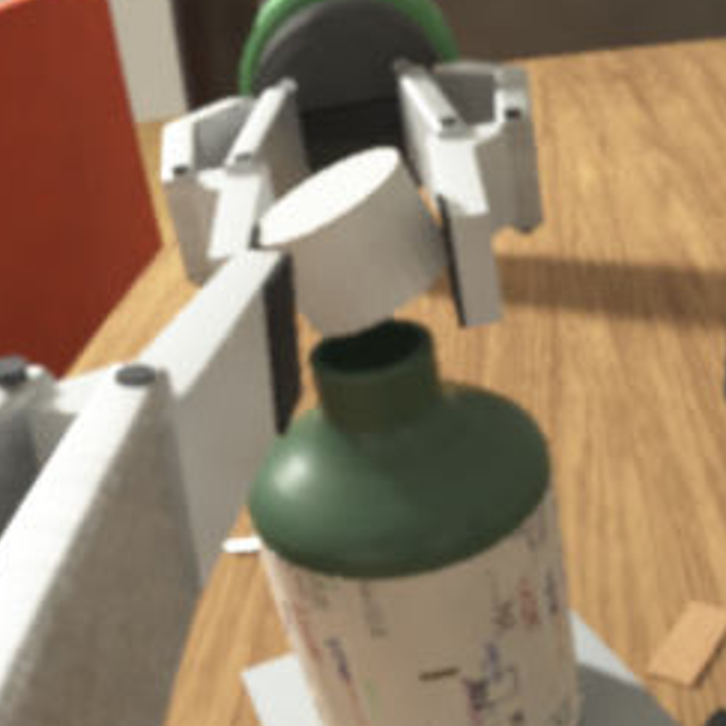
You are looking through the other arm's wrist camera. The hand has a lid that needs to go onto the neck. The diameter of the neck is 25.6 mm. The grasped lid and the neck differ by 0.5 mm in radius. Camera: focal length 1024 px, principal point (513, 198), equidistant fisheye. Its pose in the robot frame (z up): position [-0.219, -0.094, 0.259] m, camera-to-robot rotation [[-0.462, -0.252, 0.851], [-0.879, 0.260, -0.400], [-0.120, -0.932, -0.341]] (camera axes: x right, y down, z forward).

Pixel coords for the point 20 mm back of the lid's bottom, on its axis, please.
(330, 203)
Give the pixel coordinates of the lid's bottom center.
(380, 285)
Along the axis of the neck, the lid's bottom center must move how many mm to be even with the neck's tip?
9.5 mm
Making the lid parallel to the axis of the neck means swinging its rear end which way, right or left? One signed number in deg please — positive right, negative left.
+20
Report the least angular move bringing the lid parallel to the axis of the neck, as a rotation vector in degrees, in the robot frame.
[19, -7, 0]
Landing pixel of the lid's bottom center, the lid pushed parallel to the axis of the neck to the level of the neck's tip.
(388, 327)
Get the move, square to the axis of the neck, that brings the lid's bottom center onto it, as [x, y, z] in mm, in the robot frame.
[-5.1, 5.9, 0.0]
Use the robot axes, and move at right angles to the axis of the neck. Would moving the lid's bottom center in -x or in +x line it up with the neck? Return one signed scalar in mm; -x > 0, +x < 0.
+5.1
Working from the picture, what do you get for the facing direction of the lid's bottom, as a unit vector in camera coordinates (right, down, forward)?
[0.45, 0.82, 0.35]
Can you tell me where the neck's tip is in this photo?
(370, 345)
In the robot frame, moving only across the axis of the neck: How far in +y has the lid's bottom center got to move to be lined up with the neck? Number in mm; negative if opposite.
+5.9
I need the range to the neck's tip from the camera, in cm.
20.4 cm
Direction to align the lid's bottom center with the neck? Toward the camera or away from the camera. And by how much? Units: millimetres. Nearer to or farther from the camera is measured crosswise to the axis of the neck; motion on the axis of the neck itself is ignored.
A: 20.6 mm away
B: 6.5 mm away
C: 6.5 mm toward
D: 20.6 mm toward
C
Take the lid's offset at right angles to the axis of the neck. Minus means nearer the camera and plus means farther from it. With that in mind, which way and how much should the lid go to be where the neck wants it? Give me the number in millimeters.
-6.5 mm
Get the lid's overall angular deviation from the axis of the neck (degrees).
20°
